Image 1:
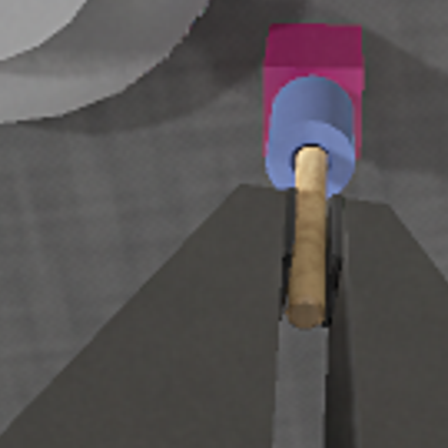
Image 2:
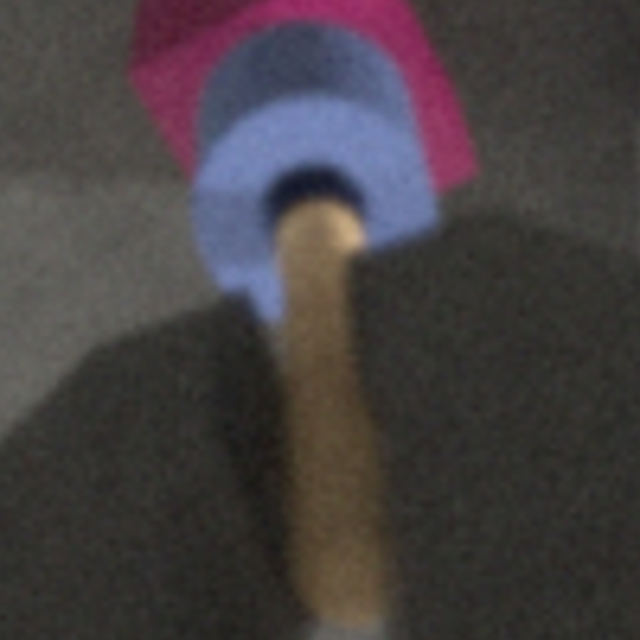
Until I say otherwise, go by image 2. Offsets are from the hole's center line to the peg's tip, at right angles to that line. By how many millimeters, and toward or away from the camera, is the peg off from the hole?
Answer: 1.0 mm away from the camera.
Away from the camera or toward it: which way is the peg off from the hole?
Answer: away
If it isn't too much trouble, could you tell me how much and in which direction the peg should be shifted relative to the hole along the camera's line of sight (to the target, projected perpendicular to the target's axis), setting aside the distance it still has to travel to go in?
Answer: 1.0 mm toward the camera
